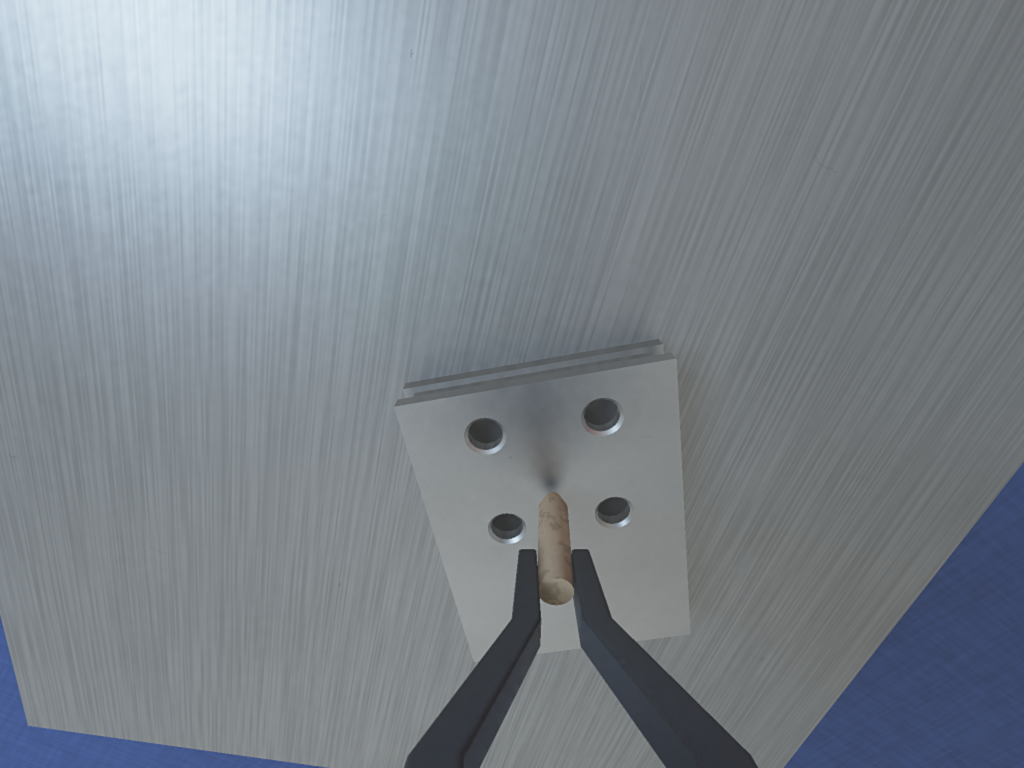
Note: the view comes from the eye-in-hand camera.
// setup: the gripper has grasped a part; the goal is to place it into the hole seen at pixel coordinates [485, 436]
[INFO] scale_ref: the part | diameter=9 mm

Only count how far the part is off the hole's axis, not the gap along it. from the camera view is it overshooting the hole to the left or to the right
to the right

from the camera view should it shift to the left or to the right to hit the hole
to the left

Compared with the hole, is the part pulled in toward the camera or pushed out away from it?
Pushed out

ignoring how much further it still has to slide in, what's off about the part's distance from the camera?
it's too far

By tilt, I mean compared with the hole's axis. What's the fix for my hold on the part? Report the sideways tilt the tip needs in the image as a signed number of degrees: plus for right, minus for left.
-4°

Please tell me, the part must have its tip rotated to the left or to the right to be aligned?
To the left.
